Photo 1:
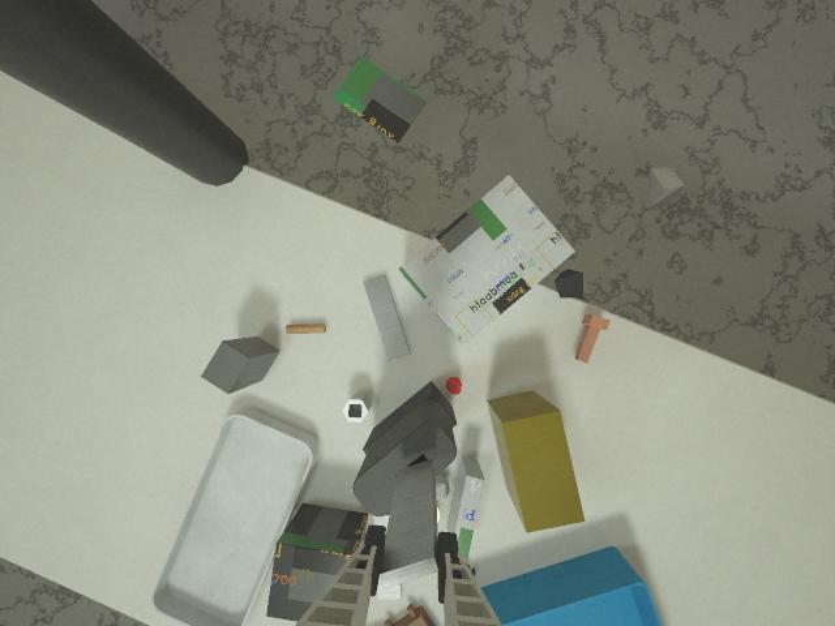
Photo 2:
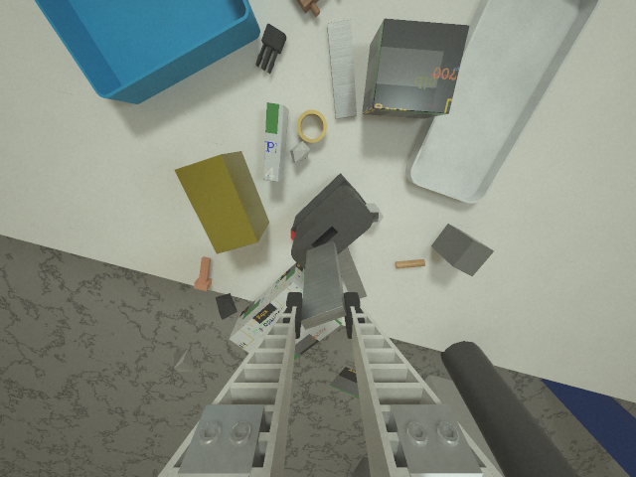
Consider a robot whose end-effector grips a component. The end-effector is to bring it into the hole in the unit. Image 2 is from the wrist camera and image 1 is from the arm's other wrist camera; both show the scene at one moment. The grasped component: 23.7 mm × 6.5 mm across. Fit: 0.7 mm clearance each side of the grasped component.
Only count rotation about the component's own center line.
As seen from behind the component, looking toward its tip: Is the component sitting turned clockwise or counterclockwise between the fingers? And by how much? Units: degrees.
24 deg counterclockwise
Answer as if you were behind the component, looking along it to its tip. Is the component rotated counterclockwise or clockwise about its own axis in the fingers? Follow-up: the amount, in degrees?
24 deg counterclockwise
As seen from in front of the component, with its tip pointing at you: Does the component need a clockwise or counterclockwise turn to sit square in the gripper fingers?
Counterclockwise
